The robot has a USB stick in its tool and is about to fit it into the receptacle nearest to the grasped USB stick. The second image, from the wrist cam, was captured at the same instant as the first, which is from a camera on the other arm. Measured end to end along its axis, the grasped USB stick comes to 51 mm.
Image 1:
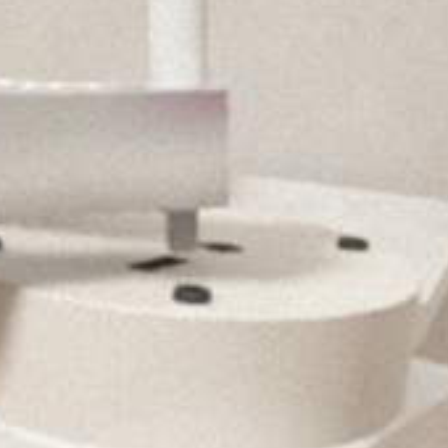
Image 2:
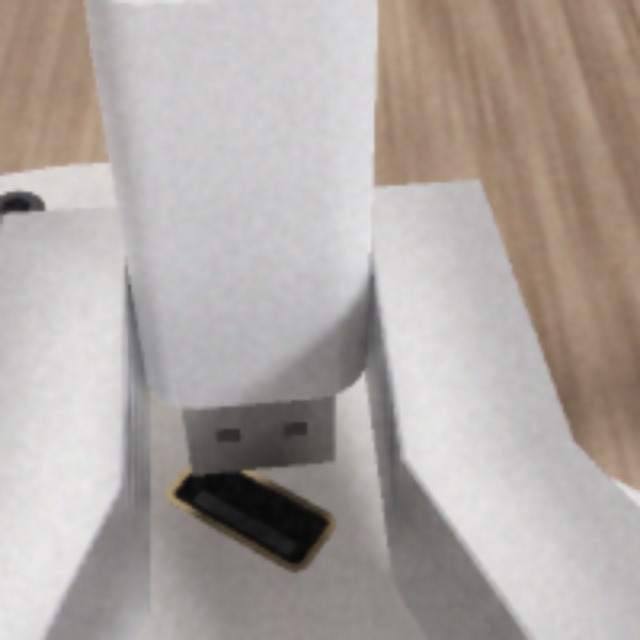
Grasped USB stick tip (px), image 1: (181, 244)
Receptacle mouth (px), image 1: (157, 264)
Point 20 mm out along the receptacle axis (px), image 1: (168, 139)
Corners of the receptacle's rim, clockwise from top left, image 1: (121, 266), (166, 255), (192, 261), (148, 273)
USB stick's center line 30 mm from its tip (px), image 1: (179, 51)
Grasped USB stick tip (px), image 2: (262, 446)
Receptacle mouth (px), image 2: (250, 508)
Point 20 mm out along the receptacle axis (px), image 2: (252, 346)
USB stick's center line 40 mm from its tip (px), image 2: (239, 99)
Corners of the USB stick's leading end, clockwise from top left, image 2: (190, 430), (331, 417), (336, 463), (191, 477)
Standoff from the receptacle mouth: 3.7 mm
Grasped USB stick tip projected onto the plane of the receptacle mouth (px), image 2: (262, 473)
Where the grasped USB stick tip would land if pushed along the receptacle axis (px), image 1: (179, 267)
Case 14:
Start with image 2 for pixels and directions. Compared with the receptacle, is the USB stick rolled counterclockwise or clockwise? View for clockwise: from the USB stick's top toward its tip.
Counterclockwise
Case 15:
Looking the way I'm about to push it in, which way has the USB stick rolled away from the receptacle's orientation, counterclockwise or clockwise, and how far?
Counterclockwise, 37.5°.
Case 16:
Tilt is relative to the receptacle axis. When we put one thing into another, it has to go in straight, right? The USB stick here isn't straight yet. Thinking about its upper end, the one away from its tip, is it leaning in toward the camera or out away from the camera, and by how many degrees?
In toward the camera, 5.8 degrees.
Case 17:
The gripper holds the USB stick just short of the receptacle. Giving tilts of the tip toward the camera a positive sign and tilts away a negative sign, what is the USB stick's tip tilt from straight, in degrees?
-5.8°
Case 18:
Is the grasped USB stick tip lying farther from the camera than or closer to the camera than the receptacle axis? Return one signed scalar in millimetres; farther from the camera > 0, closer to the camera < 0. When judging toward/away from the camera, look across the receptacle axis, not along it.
3.5
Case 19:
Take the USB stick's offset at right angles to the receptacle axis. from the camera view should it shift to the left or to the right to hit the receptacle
to the left
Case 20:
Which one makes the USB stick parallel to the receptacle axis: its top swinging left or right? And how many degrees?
Right, 2.8°
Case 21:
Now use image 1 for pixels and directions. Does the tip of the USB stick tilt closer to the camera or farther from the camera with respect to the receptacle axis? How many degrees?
Closer, 2.7°
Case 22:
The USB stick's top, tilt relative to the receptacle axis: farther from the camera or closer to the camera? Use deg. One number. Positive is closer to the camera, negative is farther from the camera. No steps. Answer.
-2.7
